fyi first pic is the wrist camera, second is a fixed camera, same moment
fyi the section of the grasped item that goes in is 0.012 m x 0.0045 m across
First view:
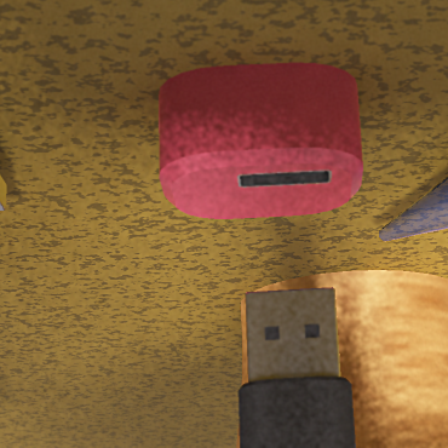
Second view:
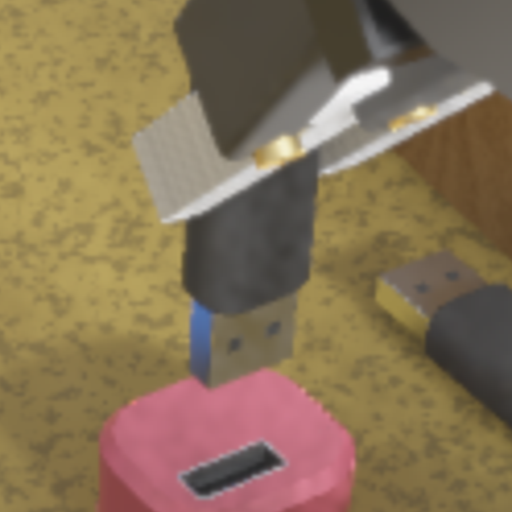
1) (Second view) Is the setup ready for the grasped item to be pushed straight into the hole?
Yes. It's lined up and straight, so push it straight in.
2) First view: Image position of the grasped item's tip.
(290, 293)
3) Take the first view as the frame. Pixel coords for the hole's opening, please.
(284, 178)
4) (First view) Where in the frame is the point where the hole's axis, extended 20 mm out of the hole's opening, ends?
(291, 321)
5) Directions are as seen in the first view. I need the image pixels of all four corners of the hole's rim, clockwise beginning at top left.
(239, 174), (329, 170), (328, 182), (241, 186)
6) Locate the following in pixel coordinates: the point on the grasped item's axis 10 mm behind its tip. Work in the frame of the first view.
(293, 368)
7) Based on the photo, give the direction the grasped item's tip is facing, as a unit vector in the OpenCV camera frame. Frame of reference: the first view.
[-0.06, -0.90, 0.44]
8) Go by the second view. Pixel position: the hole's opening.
(232, 470)
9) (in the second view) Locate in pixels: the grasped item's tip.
(240, 365)
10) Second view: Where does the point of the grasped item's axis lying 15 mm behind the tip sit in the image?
(247, 260)
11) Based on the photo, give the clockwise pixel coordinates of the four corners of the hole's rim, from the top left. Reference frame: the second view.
(178, 476), (262, 441), (286, 463), (201, 499)
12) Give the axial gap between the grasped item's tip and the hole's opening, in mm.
16 mm
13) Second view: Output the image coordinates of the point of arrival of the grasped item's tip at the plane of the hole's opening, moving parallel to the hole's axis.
(233, 470)
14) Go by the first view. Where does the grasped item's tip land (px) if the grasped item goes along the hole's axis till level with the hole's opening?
(284, 178)
